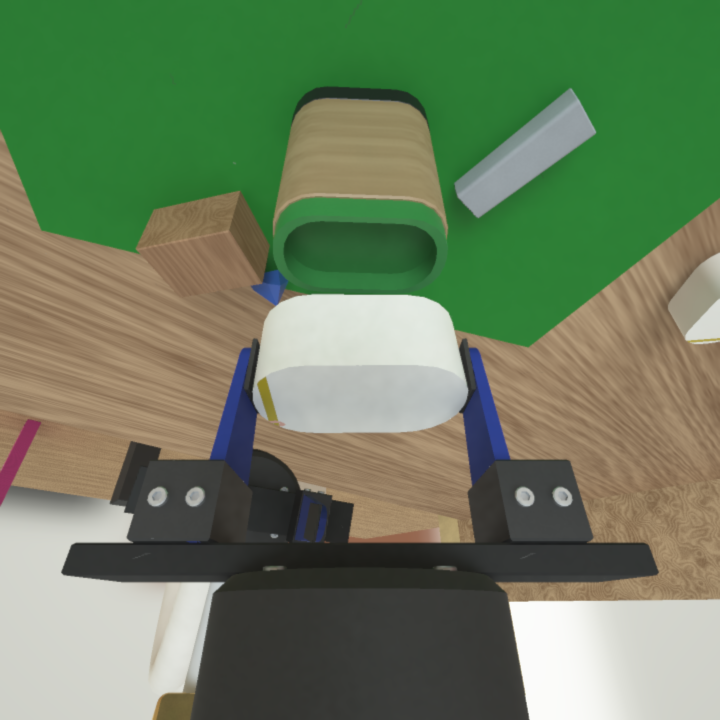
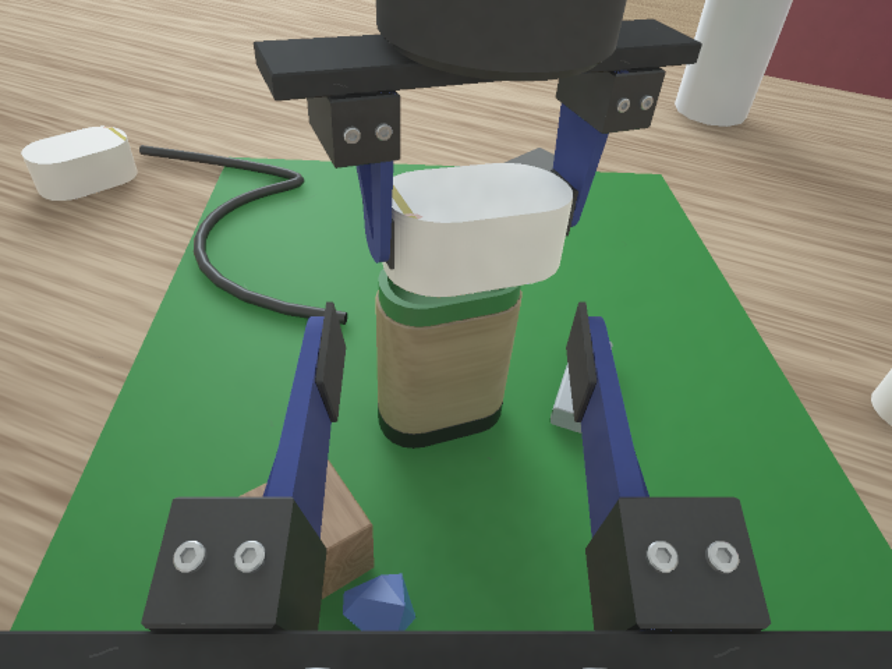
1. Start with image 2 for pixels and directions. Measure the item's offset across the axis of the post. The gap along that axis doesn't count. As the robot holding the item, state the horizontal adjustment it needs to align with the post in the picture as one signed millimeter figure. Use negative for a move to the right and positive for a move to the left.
+6.8 mm
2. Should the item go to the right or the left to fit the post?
It should go to the left.
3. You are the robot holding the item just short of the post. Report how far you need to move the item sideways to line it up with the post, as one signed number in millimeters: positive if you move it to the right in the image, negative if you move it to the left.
-6.8 mm
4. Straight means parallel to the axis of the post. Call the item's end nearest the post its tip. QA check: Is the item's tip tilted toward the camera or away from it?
The tip is tilted 4° toward the camera.
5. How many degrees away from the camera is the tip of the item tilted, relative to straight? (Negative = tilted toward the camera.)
-4°
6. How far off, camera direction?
14.7 mm too close to the camera.
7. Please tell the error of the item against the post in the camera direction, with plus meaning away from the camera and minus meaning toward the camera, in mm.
-14.7 mm
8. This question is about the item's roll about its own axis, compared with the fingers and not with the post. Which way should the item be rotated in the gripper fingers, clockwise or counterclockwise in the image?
Counterclockwise
